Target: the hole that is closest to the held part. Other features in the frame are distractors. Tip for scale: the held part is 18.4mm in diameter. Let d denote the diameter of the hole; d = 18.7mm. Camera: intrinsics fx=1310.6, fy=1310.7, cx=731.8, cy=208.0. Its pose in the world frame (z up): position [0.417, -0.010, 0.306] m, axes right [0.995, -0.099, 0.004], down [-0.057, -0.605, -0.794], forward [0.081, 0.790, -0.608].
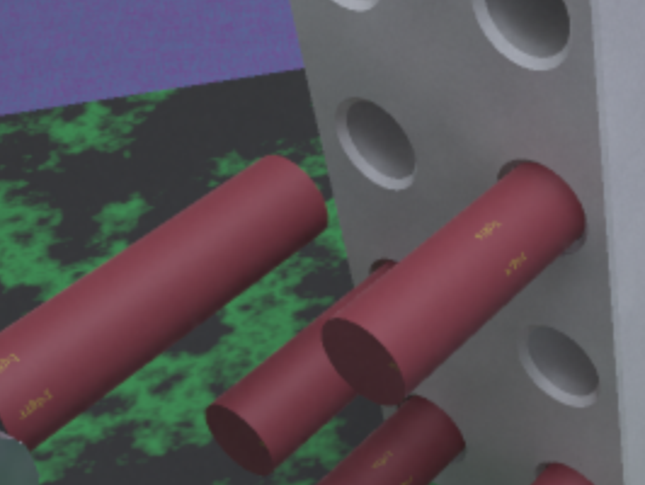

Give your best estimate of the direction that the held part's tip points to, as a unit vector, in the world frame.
[0.59, 0.81, 0.00]
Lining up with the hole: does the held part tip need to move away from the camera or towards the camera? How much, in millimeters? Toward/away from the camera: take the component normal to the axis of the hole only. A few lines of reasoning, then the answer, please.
Tip at (292, 195), hole at (375, 144)
Gap along the axis ≈ 22.3 mm
Pushed straight in, it lands at (371, 140)
Its miss has a component of 0.2 px away from the camera
Scale that way ≈ 2.73 px/mm
Offset = 0.2 / 2.73 = 0.1 mm
Answer: Towards, 0.1 mm
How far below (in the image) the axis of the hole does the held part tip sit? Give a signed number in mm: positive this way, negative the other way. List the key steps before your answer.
Tip at (292, 195), hole at (375, 144)
Gap along the axis ≈ 22.3 mm
Pushed straight in, it lands at (371, 140)
Its miss has a component of 5.5 px up in the image
Scale that way ≈ 4.94 px/mm
Offset = 5.5 / 4.94 = 1.1 mm
Answer: -1.1
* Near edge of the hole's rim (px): (396, 129)
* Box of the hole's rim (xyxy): [341, 104, 410, 183]
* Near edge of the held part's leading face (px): (312, 181)
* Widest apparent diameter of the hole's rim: 92 px
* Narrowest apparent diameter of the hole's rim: 51 px
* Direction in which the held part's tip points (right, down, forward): [0.50, -0.52, 0.69]
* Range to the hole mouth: 28.1 cm
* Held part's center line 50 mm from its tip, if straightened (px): (74, 349)
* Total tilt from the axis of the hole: 0 degrees
